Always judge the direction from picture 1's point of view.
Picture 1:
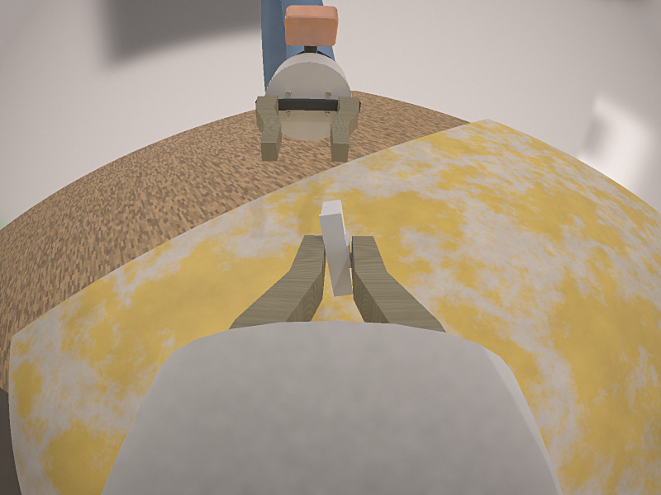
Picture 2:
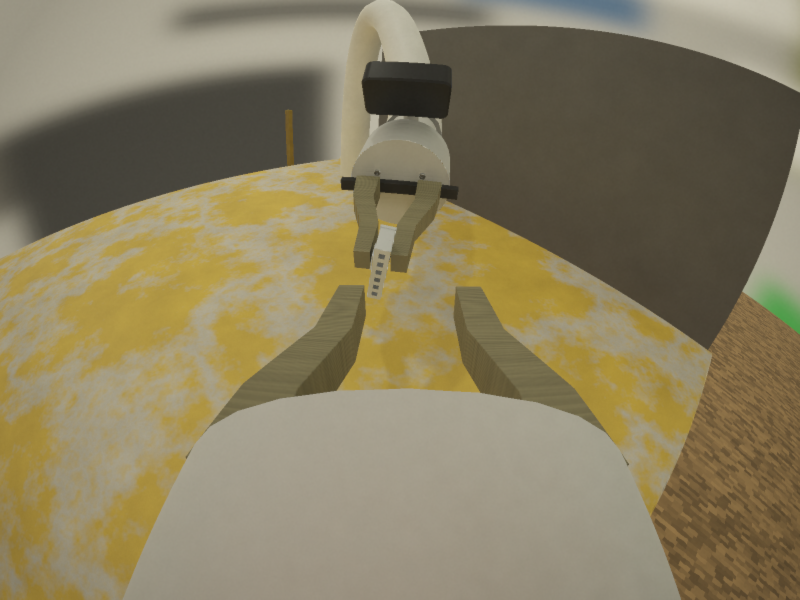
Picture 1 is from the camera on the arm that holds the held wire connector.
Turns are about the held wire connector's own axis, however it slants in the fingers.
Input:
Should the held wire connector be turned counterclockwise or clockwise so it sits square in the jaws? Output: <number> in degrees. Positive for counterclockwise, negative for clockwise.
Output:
-9
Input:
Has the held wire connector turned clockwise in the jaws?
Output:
No
